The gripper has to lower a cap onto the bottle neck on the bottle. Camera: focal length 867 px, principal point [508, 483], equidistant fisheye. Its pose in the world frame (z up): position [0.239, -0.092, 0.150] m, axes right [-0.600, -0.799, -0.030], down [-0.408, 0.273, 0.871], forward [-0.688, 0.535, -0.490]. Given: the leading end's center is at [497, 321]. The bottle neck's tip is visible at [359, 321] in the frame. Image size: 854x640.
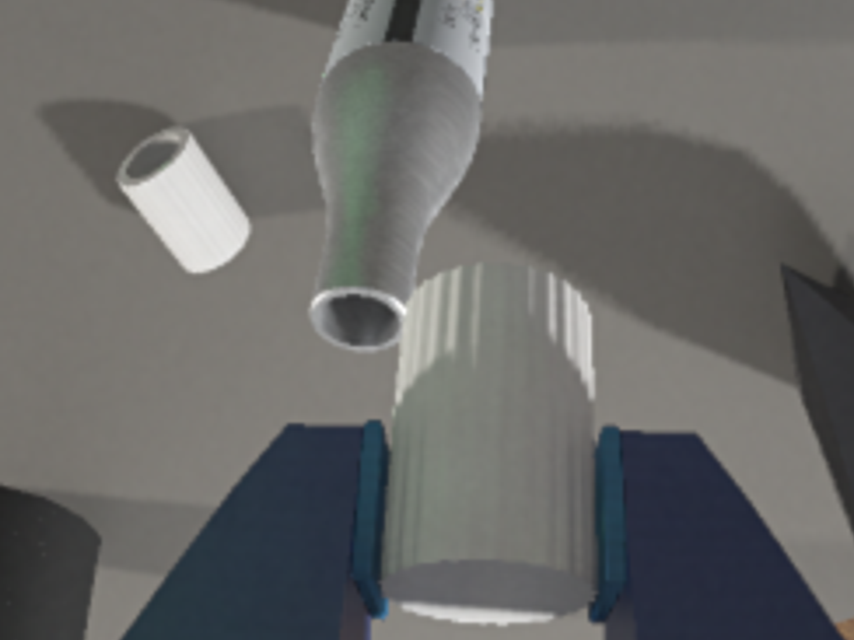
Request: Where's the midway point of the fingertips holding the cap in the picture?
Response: [491, 452]
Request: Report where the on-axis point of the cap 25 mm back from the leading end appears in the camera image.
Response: [488, 555]
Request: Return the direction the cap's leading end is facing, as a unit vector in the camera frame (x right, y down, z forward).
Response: [0.02, -0.91, 0.42]
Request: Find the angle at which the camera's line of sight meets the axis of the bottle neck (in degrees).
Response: 51°
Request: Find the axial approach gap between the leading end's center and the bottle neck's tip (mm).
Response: 11.7 mm
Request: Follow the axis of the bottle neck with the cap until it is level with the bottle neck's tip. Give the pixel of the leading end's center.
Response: [501, 239]
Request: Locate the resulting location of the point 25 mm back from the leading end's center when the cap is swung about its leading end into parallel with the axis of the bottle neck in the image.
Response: [486, 546]
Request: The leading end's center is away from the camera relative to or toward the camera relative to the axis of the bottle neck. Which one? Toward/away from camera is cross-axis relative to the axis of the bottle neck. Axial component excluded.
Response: toward
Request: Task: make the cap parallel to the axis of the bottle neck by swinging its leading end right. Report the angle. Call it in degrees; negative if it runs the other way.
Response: 1
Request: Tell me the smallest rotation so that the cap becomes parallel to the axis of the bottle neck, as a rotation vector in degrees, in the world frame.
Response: [3, 4, 0]
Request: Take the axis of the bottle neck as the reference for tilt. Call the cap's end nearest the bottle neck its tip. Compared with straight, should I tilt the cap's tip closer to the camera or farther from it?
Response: Farther from the camera.
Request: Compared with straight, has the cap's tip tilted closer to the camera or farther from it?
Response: Closer to the camera.
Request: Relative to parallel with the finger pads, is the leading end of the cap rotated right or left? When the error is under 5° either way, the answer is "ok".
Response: ok
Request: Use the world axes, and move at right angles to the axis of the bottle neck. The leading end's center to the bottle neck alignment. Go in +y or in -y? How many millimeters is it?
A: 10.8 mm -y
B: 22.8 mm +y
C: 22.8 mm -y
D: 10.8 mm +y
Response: B
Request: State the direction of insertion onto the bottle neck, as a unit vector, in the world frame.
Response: [0.00, 0.00, -1.00]
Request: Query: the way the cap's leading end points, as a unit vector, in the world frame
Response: [0.07, -0.05, -1.00]
